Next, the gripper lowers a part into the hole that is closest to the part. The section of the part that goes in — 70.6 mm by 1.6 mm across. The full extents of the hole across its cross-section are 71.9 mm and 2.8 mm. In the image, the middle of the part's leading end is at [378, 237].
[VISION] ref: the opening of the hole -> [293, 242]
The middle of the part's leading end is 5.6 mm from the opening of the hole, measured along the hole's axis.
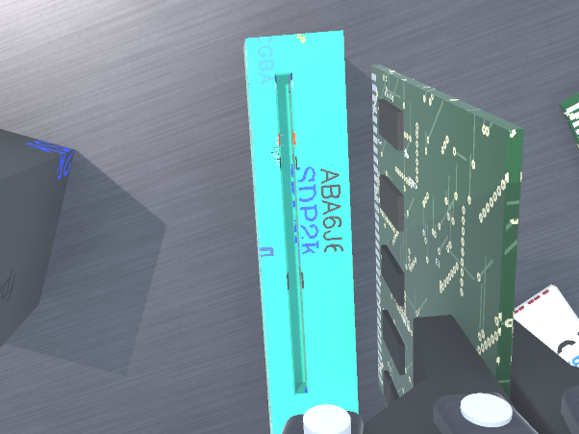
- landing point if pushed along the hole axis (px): [373, 231]
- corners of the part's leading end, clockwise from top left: [371, 72], [379, 71], [385, 377], [378, 377]

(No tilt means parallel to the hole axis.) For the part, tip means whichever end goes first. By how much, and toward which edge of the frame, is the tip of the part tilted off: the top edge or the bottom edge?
7° toward the top edge

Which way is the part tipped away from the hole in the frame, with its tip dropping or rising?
rising
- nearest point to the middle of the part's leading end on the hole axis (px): [295, 249]

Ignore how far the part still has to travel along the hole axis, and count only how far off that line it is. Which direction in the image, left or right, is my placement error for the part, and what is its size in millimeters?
Right, 17.3 mm

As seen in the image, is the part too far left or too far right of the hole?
Too far right
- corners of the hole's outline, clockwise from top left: [276, 76], [290, 75], [308, 392], [295, 393]

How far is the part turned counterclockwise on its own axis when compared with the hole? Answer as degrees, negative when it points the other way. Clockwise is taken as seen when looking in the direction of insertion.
1

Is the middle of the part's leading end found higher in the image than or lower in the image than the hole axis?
higher
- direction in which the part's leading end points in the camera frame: [0.02, -0.32, 0.95]
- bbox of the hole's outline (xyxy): [276, 75, 308, 393]
